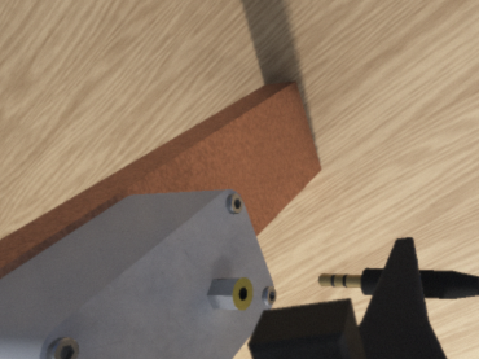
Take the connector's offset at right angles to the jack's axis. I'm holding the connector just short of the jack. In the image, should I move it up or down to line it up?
down

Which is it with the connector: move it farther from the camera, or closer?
Move it farther from the camera, 5.3 mm.
